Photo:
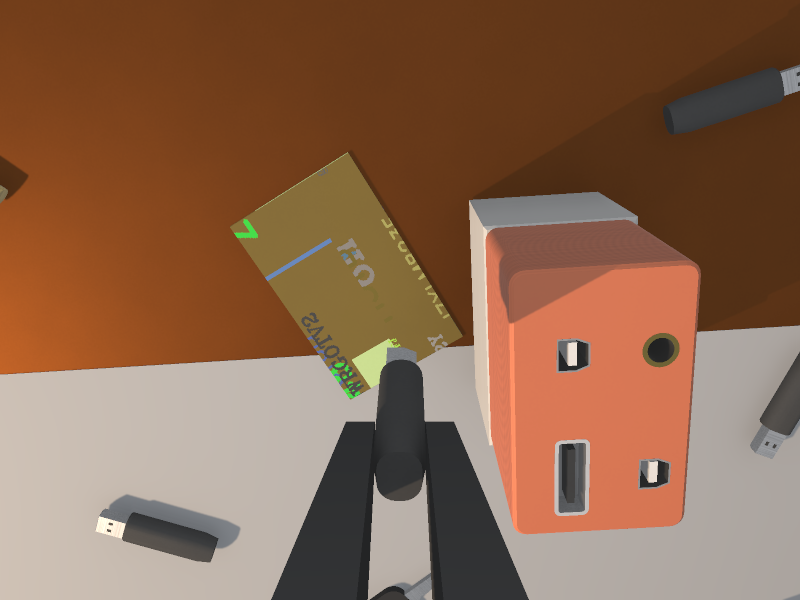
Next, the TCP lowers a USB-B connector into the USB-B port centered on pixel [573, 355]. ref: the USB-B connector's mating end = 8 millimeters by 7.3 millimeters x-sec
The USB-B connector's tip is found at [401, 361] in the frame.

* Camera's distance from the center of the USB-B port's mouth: 18.7 cm
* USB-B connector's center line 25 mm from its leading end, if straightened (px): [402, 406]
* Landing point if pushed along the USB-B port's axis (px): [401, 357]

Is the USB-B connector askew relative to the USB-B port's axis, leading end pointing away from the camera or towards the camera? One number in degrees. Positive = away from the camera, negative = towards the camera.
-1

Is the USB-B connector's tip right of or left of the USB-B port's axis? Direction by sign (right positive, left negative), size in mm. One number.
-42.0

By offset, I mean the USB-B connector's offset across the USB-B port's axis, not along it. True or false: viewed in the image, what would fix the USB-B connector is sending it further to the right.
True

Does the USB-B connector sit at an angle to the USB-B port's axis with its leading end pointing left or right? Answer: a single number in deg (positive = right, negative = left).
1

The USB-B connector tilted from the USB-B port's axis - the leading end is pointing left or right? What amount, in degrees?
1° right

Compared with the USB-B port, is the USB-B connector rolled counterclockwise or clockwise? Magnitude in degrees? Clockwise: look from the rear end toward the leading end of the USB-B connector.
4° clockwise
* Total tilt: 2°
